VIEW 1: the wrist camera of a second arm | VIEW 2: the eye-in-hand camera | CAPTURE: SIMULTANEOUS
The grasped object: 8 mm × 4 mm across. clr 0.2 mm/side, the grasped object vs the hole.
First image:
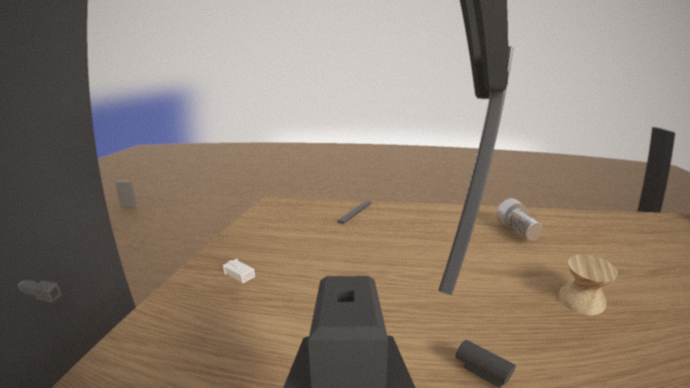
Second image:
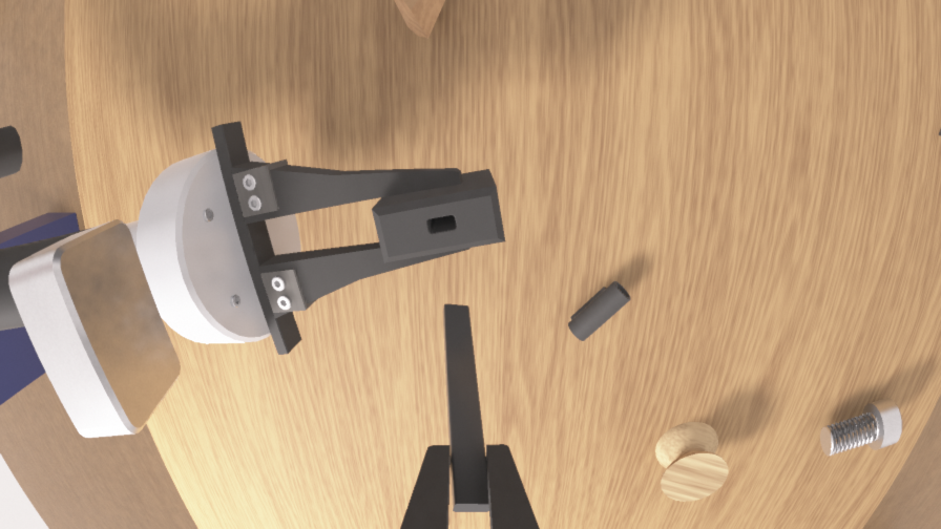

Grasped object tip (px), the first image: [445, 289]
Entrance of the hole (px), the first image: [345, 295]
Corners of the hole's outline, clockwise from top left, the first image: [337, 289], [353, 289], [354, 301], [336, 301]
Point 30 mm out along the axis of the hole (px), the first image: [343, 184]
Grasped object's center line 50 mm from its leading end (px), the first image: [494, 110]
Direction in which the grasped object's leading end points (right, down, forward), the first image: [-0.25, 0.96, 0.09]
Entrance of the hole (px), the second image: [441, 224]
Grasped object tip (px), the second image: [455, 309]
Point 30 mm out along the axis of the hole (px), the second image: [436, 255]
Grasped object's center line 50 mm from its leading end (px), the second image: [466, 441]
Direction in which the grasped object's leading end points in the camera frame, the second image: [-0.07, -0.55, 0.83]
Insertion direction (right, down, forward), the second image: [-0.01, -0.32, 0.95]
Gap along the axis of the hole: 1.0 mm
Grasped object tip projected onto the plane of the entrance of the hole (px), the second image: [456, 308]
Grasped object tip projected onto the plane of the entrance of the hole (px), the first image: [445, 292]
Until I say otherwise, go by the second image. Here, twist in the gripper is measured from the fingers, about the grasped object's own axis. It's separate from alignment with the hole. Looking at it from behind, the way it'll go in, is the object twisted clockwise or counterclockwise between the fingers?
clockwise
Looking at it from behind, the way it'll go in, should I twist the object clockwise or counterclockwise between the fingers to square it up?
counterclockwise
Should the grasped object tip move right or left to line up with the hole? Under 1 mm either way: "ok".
Left
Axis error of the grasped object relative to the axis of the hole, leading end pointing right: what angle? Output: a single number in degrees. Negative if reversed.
-5
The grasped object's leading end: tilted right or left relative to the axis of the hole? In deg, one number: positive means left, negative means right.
5
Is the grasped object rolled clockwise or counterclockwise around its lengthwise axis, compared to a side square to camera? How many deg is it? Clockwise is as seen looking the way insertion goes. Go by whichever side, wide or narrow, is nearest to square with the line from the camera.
Clockwise, 12°
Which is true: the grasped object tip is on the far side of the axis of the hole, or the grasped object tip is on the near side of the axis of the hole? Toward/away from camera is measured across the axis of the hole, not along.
Far side
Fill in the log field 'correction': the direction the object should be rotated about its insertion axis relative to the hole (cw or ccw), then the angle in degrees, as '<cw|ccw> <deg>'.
ccw 19
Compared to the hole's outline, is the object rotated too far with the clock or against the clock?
with
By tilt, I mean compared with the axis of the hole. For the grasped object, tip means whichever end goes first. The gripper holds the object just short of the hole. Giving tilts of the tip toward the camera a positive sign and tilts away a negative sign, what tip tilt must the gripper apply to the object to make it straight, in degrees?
-14°
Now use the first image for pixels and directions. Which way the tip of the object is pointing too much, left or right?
It points too much to the left.
